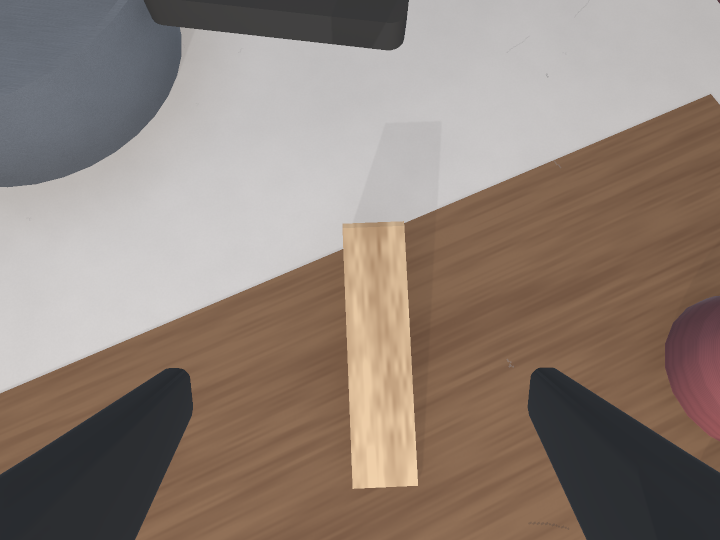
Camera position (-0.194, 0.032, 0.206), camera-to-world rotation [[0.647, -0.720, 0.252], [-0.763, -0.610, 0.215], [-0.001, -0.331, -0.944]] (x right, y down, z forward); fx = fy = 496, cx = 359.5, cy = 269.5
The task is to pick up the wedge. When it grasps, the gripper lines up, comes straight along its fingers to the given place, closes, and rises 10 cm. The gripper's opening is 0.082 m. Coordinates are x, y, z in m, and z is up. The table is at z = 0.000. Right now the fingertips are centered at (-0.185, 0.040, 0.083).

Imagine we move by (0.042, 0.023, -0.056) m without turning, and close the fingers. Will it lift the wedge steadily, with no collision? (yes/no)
no

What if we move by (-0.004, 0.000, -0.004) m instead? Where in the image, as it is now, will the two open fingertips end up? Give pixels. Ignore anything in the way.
(184, 407) and (514, 406)

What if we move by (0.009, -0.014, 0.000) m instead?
(257, 401) and (597, 401)

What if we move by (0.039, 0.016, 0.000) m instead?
(257, 238) and (560, 238)

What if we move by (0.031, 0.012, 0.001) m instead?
(245, 267) and (558, 267)
